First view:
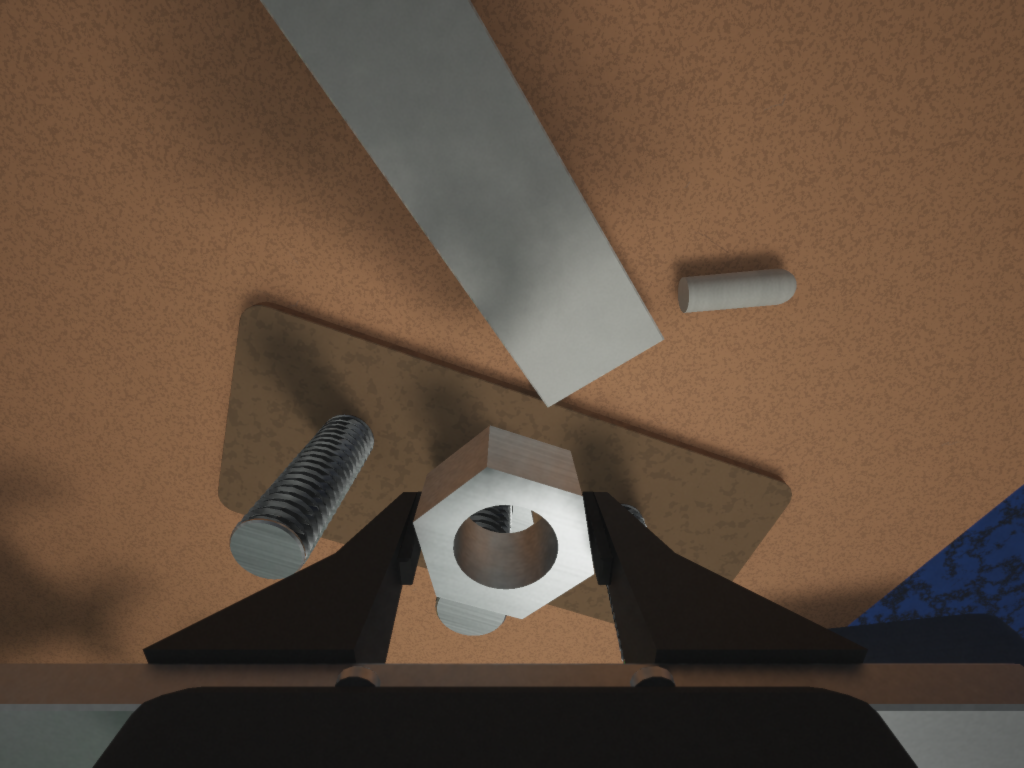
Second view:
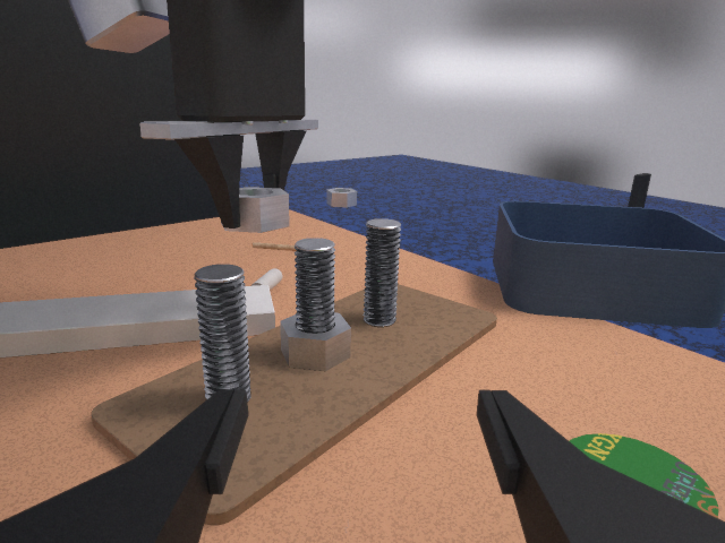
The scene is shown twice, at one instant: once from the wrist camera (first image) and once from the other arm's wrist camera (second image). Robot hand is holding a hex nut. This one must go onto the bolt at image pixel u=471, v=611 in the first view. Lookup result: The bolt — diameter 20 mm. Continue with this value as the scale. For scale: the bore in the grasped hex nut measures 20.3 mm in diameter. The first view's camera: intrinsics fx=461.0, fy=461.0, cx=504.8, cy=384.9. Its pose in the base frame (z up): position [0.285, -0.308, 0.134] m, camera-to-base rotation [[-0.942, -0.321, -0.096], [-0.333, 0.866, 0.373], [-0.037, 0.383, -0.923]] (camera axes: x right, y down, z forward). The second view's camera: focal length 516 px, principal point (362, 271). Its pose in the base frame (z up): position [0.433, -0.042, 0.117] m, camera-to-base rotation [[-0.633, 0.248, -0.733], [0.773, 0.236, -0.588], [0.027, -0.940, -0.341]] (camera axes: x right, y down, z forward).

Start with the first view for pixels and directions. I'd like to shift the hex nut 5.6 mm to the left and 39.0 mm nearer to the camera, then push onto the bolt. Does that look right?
Not yet. That move goes the wrong way. Shift the hex nut 5.6 mm to the left and 39.0 mm further from the camera. Then push it straight on.
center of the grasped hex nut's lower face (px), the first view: (505, 496)
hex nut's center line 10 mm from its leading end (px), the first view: (505, 525)
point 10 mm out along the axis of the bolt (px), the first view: (466, 645)
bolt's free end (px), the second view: (314, 243)
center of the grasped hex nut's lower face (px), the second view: (254, 225)
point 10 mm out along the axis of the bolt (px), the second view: (314, 222)
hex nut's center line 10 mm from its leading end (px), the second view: (253, 205)
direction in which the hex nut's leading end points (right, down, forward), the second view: [-0.02, 0.95, 0.30]
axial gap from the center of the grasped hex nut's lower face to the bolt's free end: 2.3 mm
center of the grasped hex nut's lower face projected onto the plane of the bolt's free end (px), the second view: (254, 229)
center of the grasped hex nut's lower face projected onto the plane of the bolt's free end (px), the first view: (506, 490)
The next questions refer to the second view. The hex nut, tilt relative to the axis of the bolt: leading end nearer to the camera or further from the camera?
nearer
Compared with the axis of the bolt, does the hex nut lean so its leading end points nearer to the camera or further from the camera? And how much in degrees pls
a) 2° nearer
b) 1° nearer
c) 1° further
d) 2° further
a
